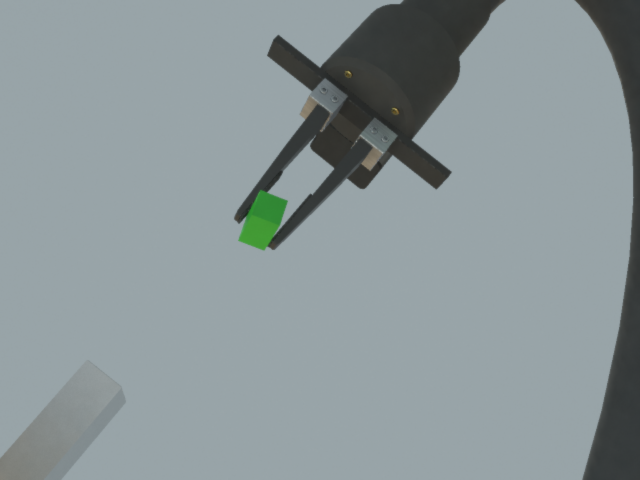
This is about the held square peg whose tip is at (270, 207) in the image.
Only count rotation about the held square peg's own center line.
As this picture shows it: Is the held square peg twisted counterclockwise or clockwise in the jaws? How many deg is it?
20° counterclockwise
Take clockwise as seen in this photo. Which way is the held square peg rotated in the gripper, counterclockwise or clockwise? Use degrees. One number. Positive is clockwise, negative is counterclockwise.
-20
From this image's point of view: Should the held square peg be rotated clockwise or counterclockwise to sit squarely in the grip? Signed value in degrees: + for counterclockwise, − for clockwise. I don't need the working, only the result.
-20
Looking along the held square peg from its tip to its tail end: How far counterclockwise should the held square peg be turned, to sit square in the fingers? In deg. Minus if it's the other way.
-20
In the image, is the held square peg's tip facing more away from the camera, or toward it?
toward
